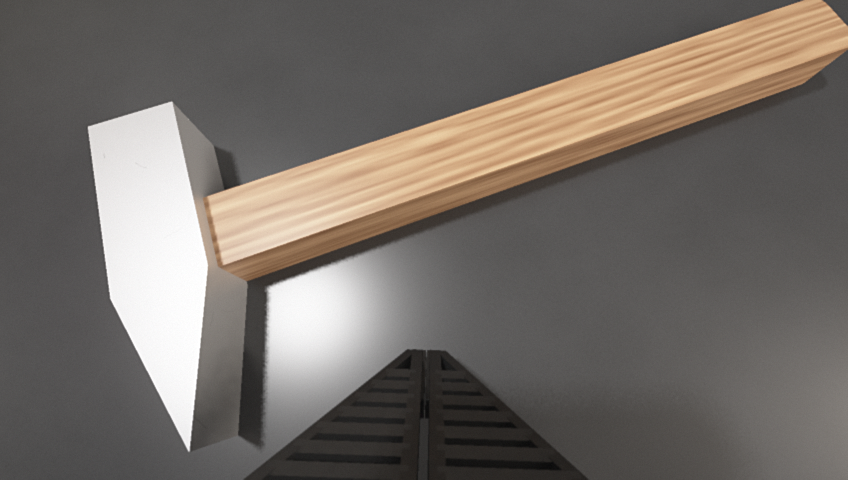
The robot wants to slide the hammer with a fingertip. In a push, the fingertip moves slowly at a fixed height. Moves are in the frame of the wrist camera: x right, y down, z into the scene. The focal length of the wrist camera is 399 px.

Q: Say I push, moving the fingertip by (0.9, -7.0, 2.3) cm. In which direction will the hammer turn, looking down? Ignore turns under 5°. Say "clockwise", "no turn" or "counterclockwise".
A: counterclockwise

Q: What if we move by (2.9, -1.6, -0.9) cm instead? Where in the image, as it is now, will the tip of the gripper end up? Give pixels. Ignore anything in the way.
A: (547, 304)
